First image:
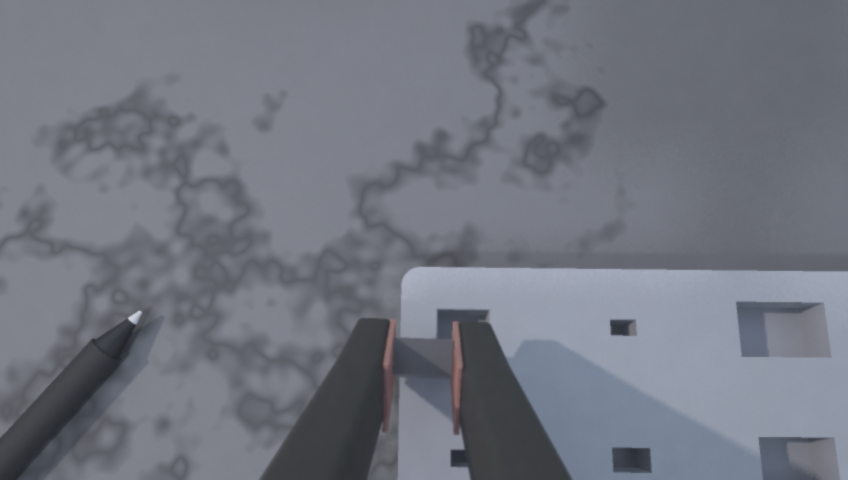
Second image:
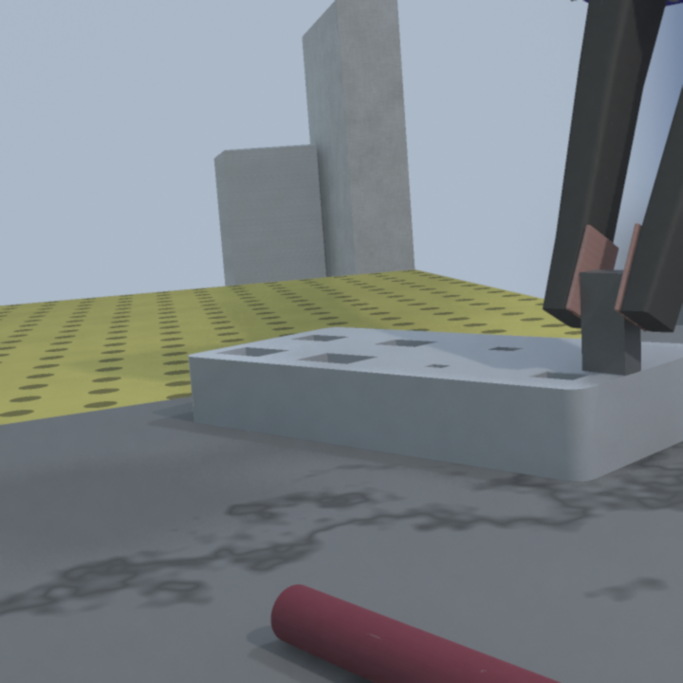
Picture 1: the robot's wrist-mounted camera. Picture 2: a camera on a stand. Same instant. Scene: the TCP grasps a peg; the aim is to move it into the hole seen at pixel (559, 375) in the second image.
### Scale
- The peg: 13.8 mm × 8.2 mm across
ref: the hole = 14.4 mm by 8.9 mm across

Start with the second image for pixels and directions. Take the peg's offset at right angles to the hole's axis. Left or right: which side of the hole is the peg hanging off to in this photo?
right
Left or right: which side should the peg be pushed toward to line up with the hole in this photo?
left
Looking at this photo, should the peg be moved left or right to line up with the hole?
It should be moved left.
